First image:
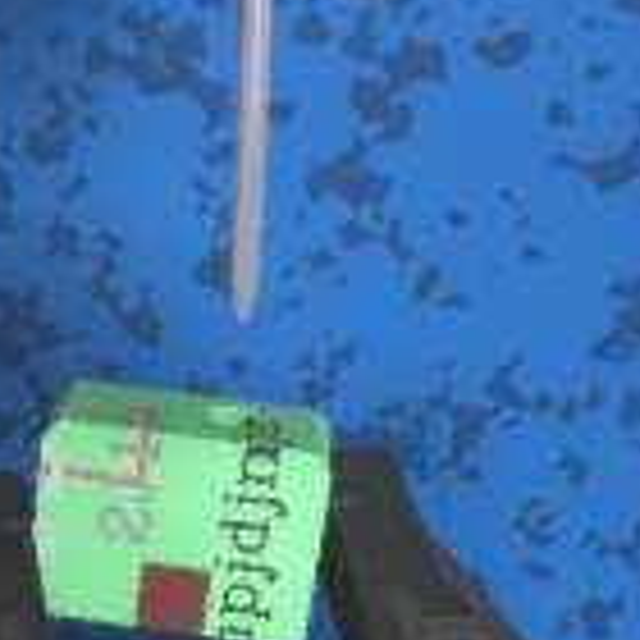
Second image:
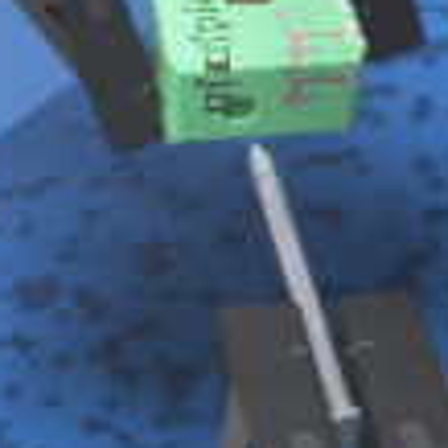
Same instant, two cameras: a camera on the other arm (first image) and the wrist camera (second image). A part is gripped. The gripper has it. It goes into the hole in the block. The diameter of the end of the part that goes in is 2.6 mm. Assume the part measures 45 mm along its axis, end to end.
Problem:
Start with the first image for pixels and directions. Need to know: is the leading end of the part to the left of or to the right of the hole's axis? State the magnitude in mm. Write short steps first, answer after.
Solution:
Tip at [241, 324], hole at [233, 416]
Gap along the axis ≈ 9.4 mm
Pushed straight in, it lands at [229, 426]
Its miss has a component of 2.1 px to the left
Scale that way ≈ 11.09 px/mm
Offset = 2.1 / 11.09 = 0.2 mm
Answer: 0.2 mm left
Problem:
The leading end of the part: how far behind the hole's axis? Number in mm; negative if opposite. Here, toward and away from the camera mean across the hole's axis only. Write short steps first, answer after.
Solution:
The first image: tip at [241, 324], hole at [233, 416]
The second image: tip at [253, 142], hole at [238, 110]
Let g be the gap along the axis, d the offset away from the first image's camera, and s the offset to the right in the first image
s ≈ -0.2 mm
In the first image it looks 8.0 mm out along the axis: 0.94 g + 0.33 d = 8.0
In the second image it looks 4.3 mm out along the axis: 0.66 g + 0.73 d - 0.17 s = 4.3
Solving: g = 9.5 mm, d = -2.7 mm
Answer: -2.7
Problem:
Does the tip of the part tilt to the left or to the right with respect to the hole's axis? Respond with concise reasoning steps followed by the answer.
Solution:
Tip at [241, 324]
20 mm back along its center line: [253, 96]
If it were straight, that would be at [265, 97]
The difference has a component of 11.7 px to the left
At about 11.97 px/mm, that's 11.7 / 11.97 = 1.0 mm
Its rear end leans asin(1.0 / 20) = 3° that way, so its tip points to the right
Answer: right
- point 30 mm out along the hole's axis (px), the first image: [268, 86]
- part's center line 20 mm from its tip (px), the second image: [291, 257]
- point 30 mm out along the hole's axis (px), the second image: [280, 281]
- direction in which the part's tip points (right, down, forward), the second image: [-0.11, -0.77, 0.63]
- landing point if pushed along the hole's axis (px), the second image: [241, 93]
